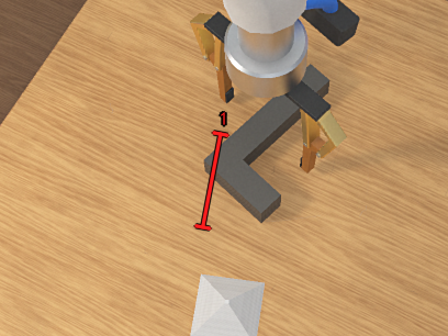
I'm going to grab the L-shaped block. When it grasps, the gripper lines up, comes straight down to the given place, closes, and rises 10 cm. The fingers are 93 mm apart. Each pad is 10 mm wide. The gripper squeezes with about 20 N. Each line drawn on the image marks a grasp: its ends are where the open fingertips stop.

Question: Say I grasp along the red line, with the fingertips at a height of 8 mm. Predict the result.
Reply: It slips out as the fingers close.
